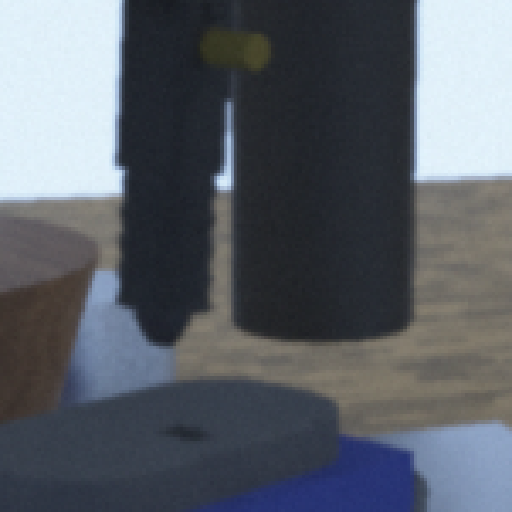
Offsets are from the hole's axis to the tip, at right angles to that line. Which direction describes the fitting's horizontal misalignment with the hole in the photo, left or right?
Left
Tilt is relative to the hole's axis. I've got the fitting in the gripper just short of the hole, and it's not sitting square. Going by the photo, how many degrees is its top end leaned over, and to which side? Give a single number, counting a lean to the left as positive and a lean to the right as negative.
-3°
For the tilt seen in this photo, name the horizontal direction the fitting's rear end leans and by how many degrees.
Right, 3°
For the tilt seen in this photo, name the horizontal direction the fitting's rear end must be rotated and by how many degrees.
Left, 3°
